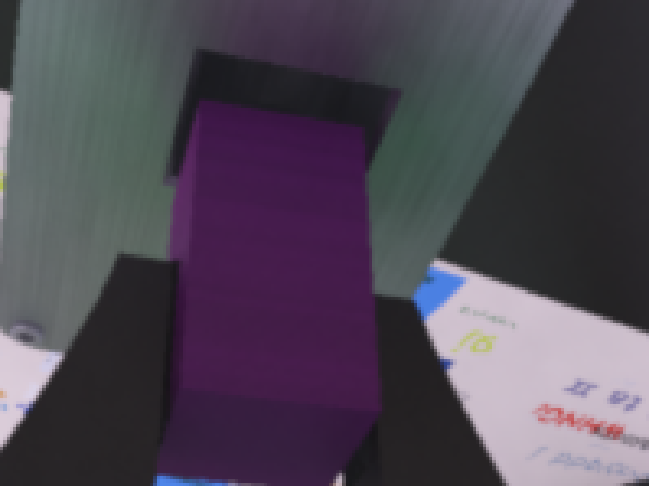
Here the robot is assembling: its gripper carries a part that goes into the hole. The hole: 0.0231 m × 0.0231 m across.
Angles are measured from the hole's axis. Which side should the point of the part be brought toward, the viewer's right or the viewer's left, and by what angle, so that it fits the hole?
The viewer's right, 2.3°
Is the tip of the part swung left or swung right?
It's swung left.
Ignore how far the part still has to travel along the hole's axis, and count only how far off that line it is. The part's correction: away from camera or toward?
Toward the camera.
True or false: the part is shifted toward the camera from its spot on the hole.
False
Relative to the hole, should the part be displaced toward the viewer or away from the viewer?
Toward the viewer
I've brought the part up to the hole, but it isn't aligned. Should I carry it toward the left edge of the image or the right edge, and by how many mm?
The right edge, 1 mm
